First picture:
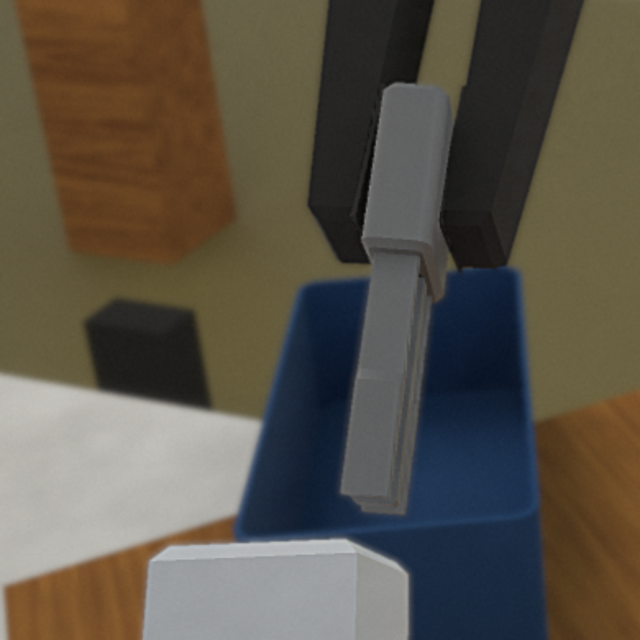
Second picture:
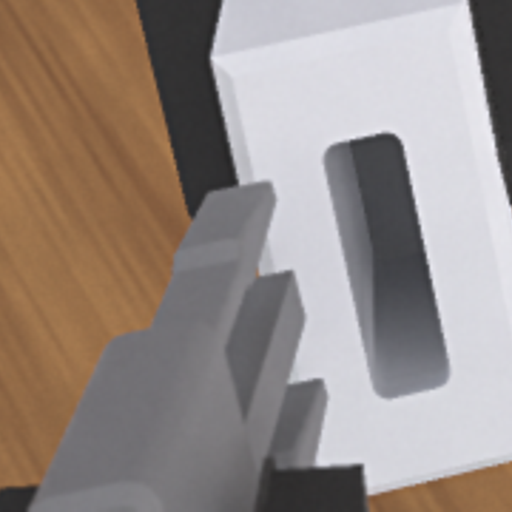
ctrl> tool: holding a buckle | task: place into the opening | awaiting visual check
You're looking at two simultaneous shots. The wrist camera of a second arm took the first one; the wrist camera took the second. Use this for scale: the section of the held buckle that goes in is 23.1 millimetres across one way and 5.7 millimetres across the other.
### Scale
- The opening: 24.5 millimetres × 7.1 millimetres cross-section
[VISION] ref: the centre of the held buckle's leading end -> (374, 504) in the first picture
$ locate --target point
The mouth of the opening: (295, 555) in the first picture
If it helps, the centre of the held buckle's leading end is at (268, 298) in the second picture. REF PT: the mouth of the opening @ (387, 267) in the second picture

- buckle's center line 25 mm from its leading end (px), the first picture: (400, 308)
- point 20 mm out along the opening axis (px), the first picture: (302, 393)
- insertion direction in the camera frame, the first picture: [0.04, 0.93, -0.36]
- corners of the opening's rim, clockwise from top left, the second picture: (319, 146), (399, 128), (454, 384), (375, 402)
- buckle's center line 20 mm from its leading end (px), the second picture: (226, 422)
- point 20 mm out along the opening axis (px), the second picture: (389, 375)
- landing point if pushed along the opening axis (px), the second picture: (271, 270)
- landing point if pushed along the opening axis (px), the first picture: (373, 550)
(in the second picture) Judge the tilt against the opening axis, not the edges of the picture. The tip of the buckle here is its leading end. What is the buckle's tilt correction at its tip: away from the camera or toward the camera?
The tip needs 2° away from the camera.
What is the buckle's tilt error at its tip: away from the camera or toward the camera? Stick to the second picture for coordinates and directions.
The tip is off by 2° toward the camera.
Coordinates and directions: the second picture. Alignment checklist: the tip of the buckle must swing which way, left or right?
left
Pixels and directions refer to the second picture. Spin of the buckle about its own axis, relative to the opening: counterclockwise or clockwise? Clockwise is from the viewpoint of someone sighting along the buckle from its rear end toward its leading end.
counterclockwise
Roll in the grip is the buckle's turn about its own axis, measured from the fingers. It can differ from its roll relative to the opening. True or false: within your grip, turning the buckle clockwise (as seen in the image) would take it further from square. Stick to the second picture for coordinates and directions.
False
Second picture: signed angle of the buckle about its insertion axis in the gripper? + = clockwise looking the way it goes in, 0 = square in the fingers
-9°
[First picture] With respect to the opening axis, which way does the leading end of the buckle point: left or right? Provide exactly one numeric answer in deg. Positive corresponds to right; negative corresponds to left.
-6
